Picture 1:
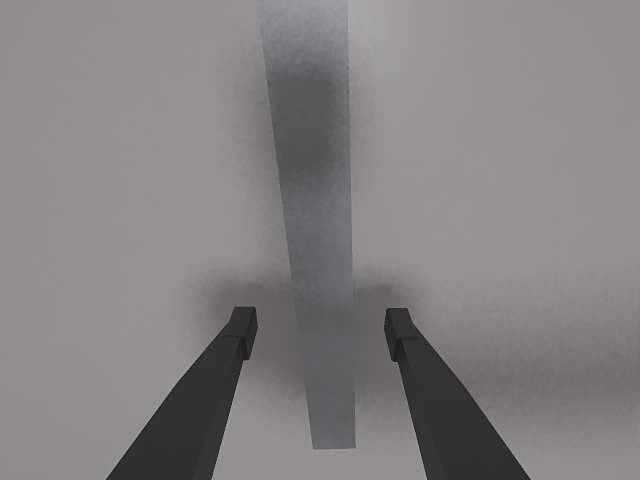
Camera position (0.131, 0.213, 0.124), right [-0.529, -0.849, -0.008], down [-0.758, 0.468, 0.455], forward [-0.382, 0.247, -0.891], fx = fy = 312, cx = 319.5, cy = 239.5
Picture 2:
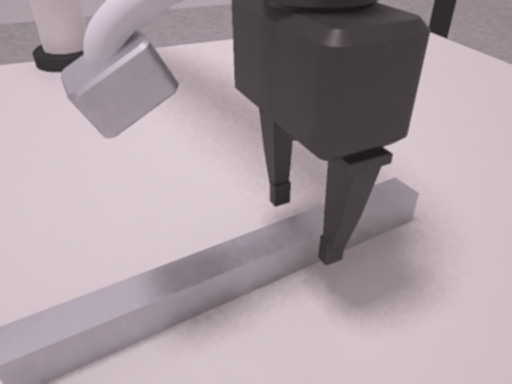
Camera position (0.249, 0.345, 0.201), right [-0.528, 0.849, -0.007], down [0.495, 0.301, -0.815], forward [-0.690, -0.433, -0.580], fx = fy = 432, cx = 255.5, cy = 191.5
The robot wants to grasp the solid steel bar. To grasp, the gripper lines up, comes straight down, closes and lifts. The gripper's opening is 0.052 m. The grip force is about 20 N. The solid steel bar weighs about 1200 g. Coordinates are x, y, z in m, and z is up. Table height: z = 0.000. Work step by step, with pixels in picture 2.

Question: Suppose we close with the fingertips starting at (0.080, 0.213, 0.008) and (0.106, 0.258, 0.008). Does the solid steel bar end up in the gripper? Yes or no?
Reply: Open fingertips: (224, 242) and (261, 296)
Their height above the table: 0.008 m
Way in: clear.
The fingers overlap it by 0.017 m from their tips.
Width at the pads: 0.023 m
Once gripped, the pads press on it head-on.
Weight: about 1200 g
Center of mass: (243, 264), 0.000 m horizontally from the middle of where it's gripped
The pads can hold that.
Answer: Yes
